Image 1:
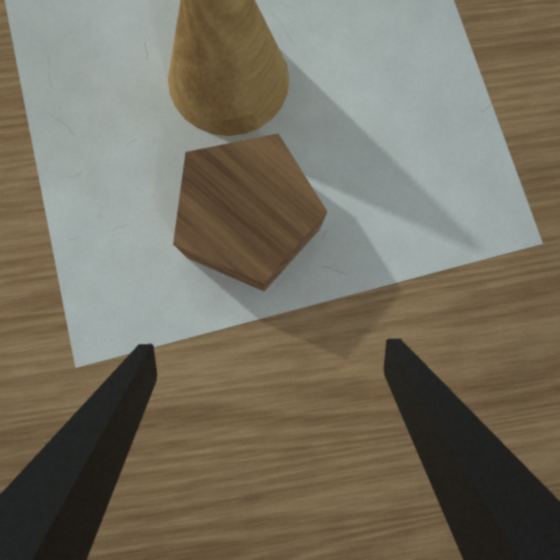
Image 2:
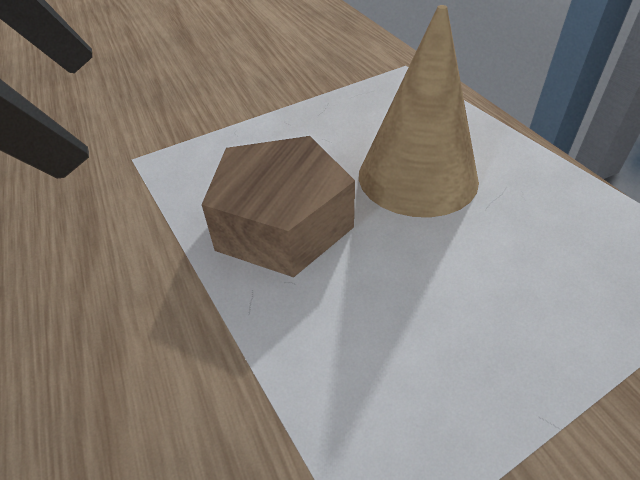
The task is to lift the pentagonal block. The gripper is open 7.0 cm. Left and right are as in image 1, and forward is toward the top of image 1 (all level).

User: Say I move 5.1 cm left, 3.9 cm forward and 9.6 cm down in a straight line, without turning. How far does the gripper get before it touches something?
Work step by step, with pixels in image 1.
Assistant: Path of the gripper's tip: [270, 357] to [178, 278]
Height above the table: 9.0 cm to -0.6 cm
After 8.4 cm, a finger hits the pentagonal block at [267, 280].
Answer: About 8.4 cm
